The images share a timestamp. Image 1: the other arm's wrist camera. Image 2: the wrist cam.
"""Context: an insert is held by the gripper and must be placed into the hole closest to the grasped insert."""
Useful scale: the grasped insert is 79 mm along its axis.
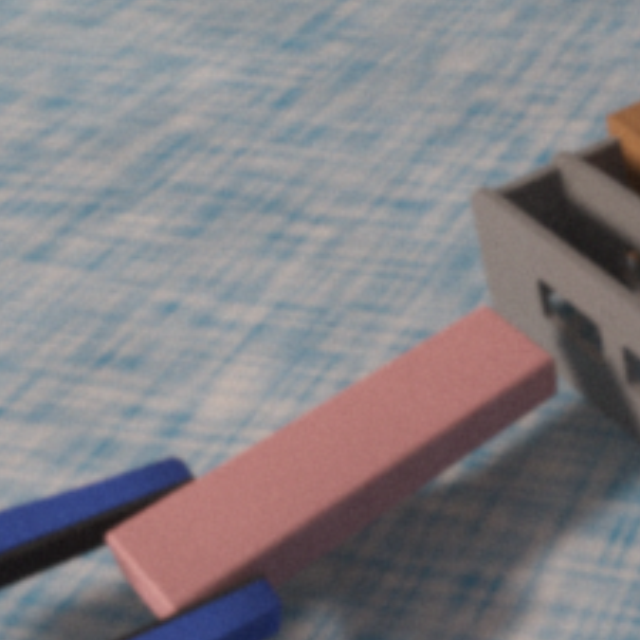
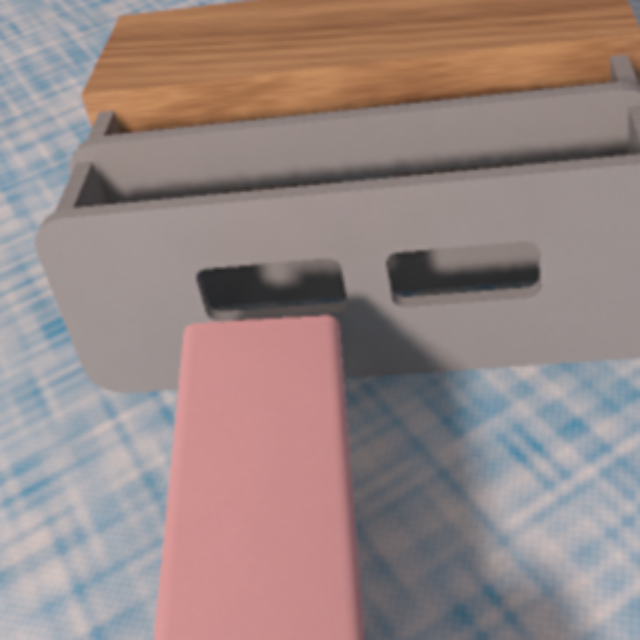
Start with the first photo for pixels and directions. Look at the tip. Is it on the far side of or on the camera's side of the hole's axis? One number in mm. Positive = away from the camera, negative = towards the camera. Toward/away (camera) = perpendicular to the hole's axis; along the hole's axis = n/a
0
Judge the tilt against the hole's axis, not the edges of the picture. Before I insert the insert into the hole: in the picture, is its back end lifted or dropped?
Dropped
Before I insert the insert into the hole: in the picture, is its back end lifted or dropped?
Dropped
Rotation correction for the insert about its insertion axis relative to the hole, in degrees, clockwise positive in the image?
-7
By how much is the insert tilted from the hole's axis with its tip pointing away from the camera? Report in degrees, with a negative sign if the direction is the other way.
+4
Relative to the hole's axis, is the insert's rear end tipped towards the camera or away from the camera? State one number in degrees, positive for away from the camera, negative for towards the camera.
-4
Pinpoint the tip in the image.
[521, 348]
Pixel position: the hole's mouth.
[570, 321]
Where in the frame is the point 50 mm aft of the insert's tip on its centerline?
[301, 490]
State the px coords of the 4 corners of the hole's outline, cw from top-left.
[535, 275], [600, 326], [607, 369], [543, 318]
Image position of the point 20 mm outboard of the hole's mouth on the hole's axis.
[488, 367]
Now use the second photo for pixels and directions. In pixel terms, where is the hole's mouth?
[272, 290]
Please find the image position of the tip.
[263, 344]
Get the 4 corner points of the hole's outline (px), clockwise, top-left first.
[192, 269], [339, 257], [350, 311], [208, 322]
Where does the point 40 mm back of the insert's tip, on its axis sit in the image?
[261, 581]
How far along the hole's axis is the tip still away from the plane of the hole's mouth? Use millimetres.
12 mm
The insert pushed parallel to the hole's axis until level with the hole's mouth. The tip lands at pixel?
[271, 290]
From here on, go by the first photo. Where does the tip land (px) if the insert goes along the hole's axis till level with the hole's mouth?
[570, 321]
